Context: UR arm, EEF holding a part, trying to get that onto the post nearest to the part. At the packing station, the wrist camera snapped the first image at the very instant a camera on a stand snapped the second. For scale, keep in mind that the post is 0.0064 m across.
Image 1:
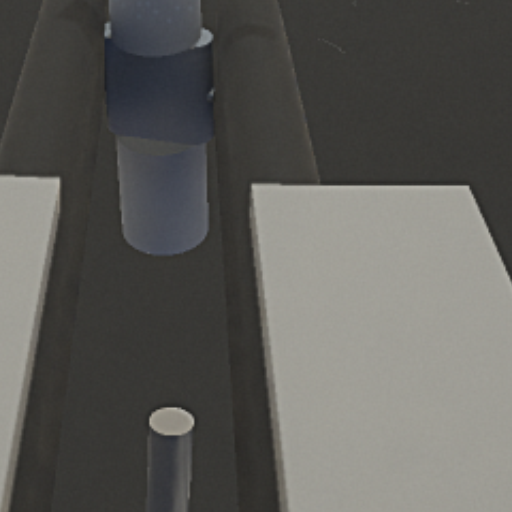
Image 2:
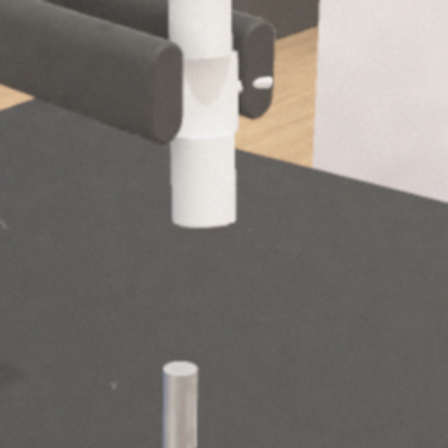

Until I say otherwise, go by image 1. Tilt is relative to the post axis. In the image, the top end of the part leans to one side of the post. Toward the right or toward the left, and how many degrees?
Toward the left, 4°
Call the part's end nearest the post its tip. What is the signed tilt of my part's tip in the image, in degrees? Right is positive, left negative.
4°
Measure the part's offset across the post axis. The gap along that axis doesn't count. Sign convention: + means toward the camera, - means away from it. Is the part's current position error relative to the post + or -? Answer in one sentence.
The error is -.
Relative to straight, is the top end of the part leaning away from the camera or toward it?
It leans 8 degrees toward the camera.
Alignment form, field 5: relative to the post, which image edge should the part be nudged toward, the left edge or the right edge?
Right edge
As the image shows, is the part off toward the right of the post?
No
